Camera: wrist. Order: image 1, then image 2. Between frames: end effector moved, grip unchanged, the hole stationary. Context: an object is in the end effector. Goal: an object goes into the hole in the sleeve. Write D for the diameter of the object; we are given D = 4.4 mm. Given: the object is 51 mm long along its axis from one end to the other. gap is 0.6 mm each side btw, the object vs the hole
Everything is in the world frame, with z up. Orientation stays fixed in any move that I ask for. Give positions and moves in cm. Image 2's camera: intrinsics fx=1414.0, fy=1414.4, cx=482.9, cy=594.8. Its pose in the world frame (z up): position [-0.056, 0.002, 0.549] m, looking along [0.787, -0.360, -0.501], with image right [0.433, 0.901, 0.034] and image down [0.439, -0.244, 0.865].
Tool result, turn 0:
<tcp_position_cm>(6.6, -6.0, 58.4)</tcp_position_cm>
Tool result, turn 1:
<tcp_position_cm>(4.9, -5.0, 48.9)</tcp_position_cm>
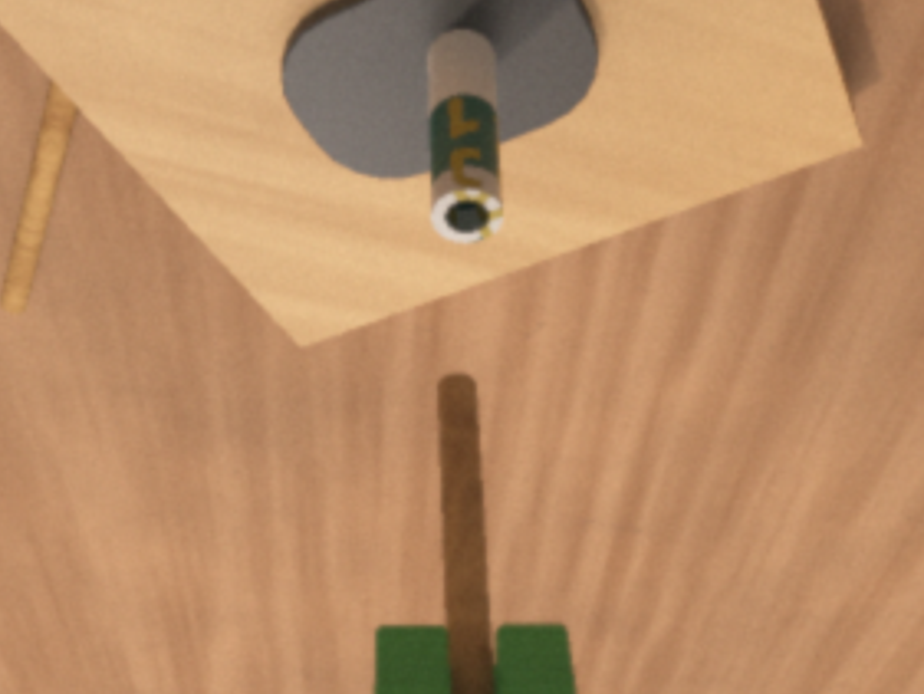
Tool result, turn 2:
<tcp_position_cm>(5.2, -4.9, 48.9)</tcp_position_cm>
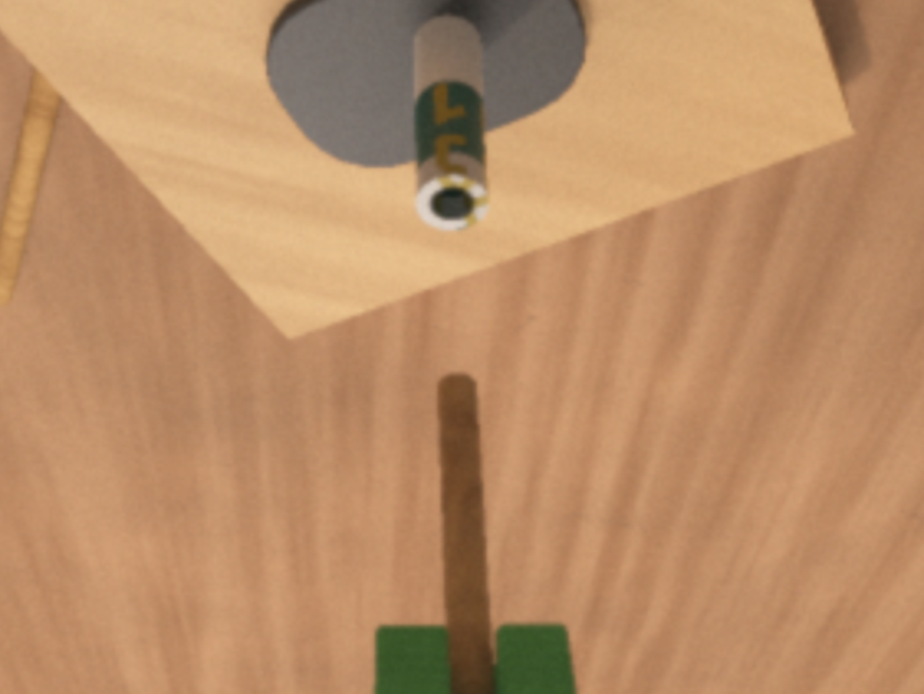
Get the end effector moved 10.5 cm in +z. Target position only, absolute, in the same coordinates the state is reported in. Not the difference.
(5.2, -4.9, 59.4)

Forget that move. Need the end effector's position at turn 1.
(4.9, -5.0, 48.9)

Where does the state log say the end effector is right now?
(5.2, -4.9, 48.9)

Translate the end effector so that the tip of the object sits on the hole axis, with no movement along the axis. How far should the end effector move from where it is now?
(-0.2, 0.1, 0.0)
